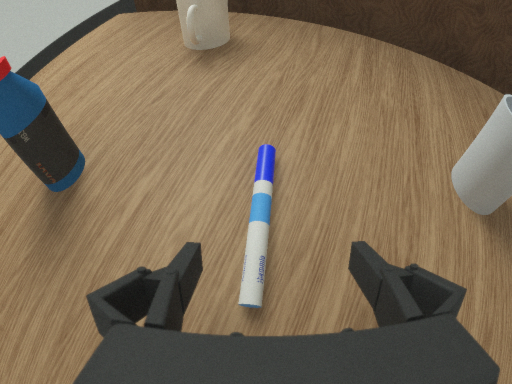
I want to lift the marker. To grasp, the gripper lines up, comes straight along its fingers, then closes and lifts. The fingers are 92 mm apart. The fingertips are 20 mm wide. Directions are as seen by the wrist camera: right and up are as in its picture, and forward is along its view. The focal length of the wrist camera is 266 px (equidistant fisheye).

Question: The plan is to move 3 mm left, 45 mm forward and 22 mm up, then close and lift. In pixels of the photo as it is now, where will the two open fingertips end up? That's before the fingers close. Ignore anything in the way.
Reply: (209, 214) and (327, 214)

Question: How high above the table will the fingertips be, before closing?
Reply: 15 mm

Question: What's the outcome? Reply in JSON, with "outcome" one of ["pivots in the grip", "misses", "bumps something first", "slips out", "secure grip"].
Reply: {"outcome": "secure grip"}

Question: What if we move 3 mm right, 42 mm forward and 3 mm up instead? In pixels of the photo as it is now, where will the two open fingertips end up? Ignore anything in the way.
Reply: (216, 240) and (335, 239)

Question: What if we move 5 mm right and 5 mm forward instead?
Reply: (210, 255) and (353, 253)

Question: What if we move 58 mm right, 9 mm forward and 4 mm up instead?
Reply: (294, 248) and (417, 242)
